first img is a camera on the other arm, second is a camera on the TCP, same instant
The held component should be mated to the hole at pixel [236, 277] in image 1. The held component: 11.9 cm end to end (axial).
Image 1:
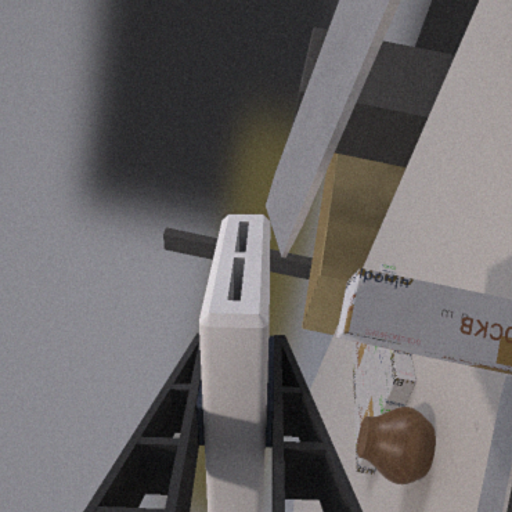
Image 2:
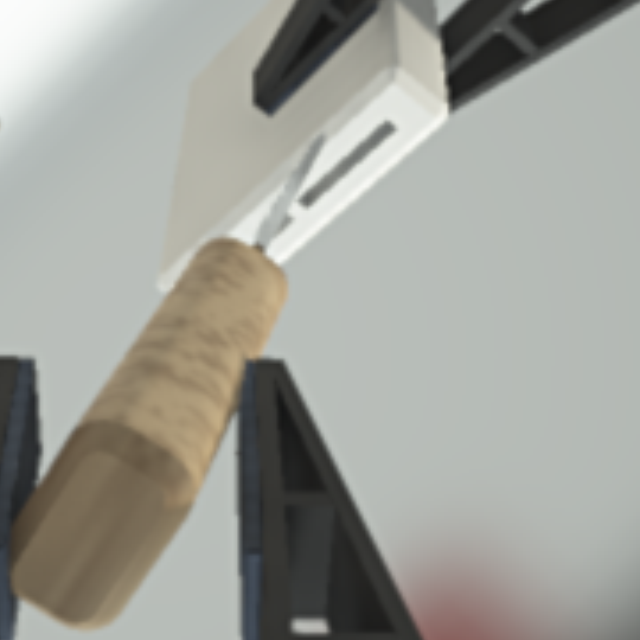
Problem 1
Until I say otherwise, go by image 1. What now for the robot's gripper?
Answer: Swing the held component's back end 17° to the left and 10° further from the camera, pivoting on its tip. Roll it 12° clockwise, as seen from its back end. Move the held component 8.1 mm to the left and 4.2 mm nearer to the camera. Then guide it straight in.

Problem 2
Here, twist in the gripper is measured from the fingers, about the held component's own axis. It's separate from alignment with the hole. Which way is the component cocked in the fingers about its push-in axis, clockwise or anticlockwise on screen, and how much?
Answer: clockwise, 30°

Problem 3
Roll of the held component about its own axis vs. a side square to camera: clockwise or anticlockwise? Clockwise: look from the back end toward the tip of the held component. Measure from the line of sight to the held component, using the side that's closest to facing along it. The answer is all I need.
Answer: anticlockwise
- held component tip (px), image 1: x=275, y=230
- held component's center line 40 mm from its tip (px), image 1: x=353, y=35
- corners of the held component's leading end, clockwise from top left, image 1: x=265, y=205, x=268, y=206, x=285, y=258, x=281, y=257
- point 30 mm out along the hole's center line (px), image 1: x=236, y=134
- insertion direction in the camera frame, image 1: [-0.01, 0.85, 0.52]
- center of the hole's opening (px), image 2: x=345, y=165
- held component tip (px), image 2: x=290, y=185
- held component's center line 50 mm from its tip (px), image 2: x=234, y=282
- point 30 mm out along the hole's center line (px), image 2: x=345, y=273
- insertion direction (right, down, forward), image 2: [0.11, -0.65, 0.76]
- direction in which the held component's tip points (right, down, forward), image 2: [0.24, -0.36, 0.90]
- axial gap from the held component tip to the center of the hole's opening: 9.4 mm
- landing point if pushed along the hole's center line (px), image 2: x=292, y=154
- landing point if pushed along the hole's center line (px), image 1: x=273, y=269

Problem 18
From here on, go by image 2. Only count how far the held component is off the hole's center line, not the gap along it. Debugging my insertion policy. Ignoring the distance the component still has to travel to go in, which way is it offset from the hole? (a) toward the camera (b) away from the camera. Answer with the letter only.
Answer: a

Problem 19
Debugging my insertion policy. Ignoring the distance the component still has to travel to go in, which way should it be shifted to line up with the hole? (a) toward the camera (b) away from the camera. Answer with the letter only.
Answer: b
